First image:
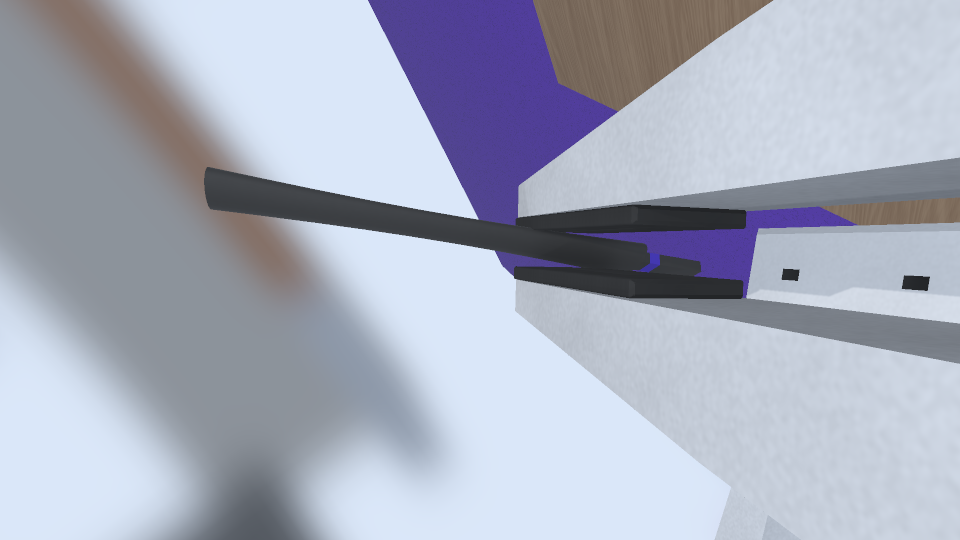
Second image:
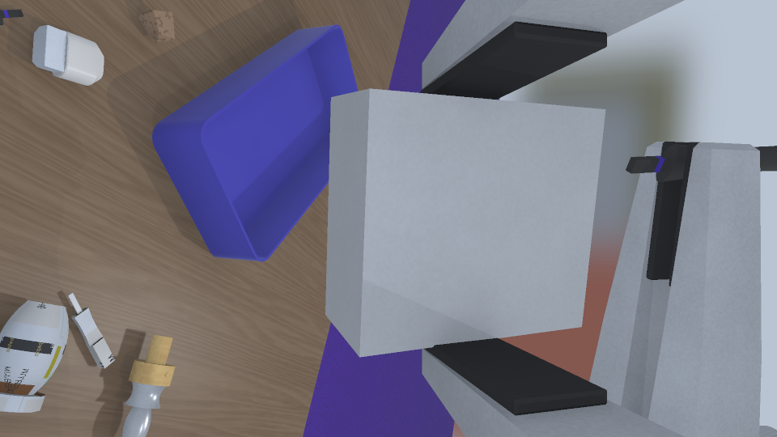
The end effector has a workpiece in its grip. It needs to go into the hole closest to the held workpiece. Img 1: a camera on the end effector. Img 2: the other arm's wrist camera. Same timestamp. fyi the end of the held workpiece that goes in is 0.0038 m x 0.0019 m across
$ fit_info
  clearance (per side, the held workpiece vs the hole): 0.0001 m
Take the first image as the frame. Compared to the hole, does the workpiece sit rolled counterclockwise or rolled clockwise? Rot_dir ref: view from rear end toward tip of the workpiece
counterclockwise

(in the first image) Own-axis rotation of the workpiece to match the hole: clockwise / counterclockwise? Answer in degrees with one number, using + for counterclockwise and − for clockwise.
-22

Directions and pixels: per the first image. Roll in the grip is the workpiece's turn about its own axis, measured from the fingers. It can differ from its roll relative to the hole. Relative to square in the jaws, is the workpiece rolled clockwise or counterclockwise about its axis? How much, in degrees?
22 degrees counterclockwise

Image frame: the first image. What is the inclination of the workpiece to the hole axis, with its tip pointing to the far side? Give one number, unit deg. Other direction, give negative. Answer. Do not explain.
-3

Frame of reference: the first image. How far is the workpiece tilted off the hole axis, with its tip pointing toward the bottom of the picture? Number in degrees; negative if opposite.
-1

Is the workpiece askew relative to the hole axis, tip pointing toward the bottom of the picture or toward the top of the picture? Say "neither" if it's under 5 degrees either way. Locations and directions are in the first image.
neither
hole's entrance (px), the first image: [790, 274]
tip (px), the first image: [694, 270]
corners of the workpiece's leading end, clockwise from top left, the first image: [688, 268], [700, 261], [701, 271], [689, 278]
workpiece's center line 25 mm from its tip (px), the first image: [565, 248]
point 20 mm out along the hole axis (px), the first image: [702, 256]
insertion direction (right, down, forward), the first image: [0.94, 0.16, 0.29]
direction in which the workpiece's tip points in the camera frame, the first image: [0.96, 0.15, 0.23]
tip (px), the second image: [630, 165]
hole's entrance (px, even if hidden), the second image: [559, 162]
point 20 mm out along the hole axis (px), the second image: [619, 164]
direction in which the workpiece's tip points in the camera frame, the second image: [-0.93, 0.08, -0.36]
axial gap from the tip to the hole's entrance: 21.1 mm
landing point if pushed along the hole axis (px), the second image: [566, 163]
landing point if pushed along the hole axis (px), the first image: [788, 288]
